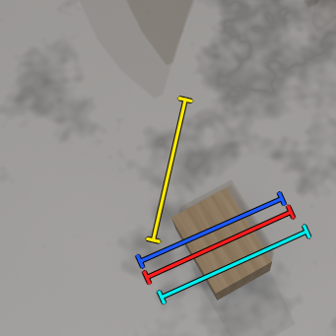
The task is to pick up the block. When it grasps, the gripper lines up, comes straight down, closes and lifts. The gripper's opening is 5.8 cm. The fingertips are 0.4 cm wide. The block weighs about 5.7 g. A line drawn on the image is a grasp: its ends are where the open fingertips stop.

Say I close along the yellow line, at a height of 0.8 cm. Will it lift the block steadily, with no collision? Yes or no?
No
